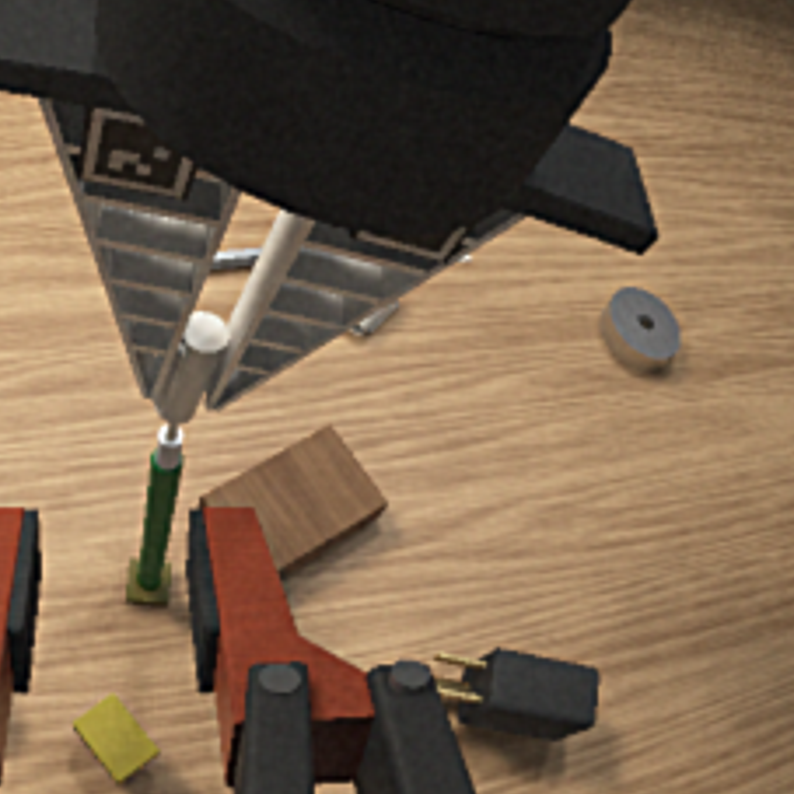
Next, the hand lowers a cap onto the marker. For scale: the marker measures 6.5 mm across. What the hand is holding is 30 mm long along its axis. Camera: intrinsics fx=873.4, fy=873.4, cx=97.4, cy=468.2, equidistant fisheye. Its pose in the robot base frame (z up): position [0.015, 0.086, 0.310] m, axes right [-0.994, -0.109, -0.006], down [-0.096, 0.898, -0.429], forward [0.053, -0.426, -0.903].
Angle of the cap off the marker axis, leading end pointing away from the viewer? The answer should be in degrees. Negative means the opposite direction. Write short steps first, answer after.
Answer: If it were straight, the cap would be seen about 30° from end-on
It's seen about 33° from end-on
Its tail end leans 33 - 30 = 3° away from the viewer, so its leading end points toward the viewer
Answer: -3

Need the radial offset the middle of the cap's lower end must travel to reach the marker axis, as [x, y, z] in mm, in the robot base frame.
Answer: [0.0, 0.1, 0.0]

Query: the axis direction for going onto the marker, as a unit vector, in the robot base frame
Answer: [0.00, 0.00, -1.00]

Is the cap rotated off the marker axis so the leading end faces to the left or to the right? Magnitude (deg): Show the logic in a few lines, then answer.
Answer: Leading end at (175,406)
30 mm back along its center line: (204,332)
If it were straight, that would be at (185,333)
The difference has a component of 18.9 px to the right
At about 4.95 px/mm, that's 18.9 / 4.95 = 3.8 mm
Its tail end leans asin(3.8 / 30) = 7° that way, so its leading end points to the left
Answer: 7° left

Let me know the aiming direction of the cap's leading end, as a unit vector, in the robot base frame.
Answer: [0.13, 0.03, -0.99]

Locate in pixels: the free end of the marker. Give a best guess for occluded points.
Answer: (173,419)

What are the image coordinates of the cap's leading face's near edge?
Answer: (172,424)

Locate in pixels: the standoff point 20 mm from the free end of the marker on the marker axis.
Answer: (179,375)

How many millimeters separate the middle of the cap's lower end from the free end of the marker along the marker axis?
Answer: 5.9 mm

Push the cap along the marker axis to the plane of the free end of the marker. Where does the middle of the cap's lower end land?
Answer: (173,418)

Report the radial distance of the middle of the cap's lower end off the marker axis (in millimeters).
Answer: 0.1
